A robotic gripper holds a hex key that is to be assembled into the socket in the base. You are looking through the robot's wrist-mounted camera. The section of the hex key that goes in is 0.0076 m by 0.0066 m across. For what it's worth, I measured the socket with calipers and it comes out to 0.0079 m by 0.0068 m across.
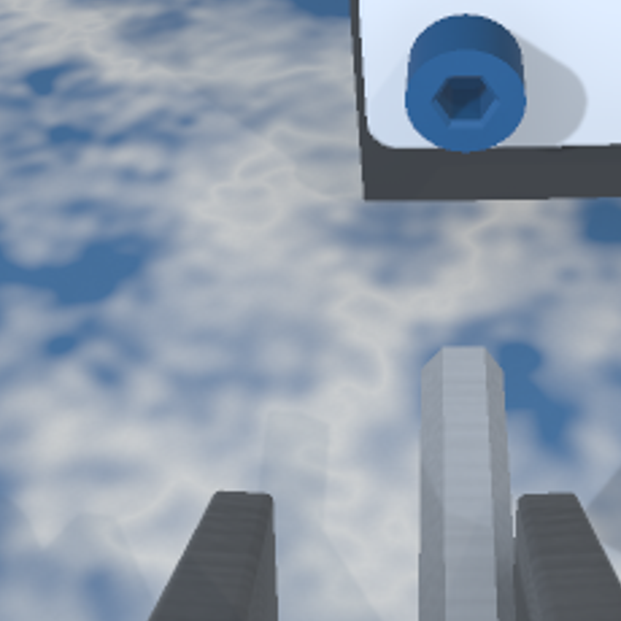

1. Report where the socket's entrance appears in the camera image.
[465, 102]
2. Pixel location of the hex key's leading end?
[461, 366]
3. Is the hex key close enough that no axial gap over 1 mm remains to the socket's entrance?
No
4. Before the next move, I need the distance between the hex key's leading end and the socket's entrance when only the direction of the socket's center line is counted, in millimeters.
51.9 mm
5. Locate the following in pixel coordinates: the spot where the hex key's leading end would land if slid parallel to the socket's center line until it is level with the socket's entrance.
[464, 82]
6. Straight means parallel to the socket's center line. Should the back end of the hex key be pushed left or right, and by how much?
Left, 2°
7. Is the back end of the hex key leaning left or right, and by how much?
Right, 2°
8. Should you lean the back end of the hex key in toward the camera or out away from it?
toward
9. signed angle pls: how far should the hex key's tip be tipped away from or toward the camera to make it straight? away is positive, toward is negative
+2°
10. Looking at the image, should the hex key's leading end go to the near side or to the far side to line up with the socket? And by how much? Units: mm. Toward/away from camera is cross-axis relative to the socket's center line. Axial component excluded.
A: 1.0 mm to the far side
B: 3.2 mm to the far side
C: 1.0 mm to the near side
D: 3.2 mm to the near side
B
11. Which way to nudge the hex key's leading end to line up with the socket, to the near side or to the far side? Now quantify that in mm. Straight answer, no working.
Far side, 3.2 mm
